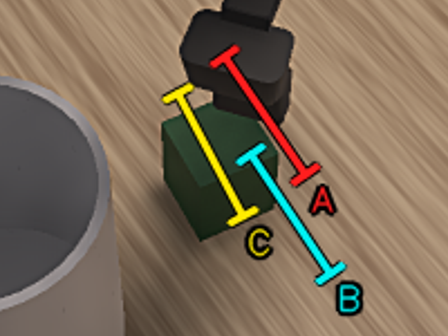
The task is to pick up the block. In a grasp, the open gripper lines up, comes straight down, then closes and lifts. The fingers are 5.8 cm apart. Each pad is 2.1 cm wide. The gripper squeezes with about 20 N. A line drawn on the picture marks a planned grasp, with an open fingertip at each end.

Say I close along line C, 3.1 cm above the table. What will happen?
It's held firmly, and lifts cleanly.
